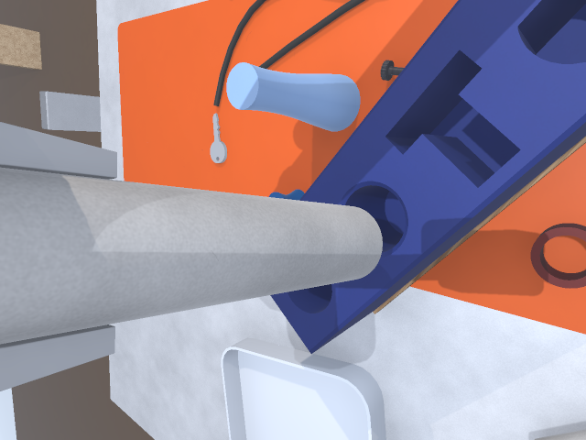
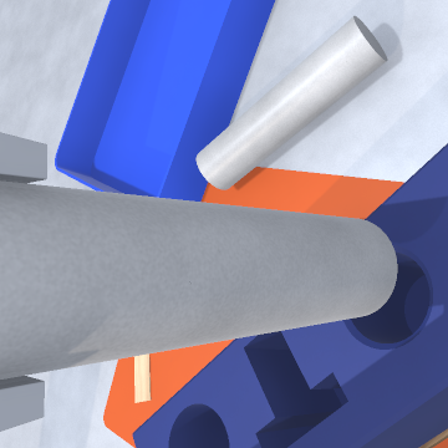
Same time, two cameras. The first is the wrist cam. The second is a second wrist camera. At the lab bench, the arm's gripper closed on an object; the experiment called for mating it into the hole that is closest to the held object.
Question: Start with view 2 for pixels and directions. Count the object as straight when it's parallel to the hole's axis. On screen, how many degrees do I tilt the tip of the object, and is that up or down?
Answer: 9°, down
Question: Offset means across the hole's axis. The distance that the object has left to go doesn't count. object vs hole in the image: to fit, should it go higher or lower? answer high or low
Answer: low
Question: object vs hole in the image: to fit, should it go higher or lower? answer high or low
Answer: low
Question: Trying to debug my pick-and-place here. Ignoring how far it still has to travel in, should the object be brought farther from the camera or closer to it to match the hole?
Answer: Closer
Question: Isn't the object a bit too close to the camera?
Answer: No
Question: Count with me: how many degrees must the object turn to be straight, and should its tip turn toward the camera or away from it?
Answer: 2 degrees, toward the camera.
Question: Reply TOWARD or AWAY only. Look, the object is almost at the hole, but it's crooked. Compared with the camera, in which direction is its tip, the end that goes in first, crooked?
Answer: AWAY
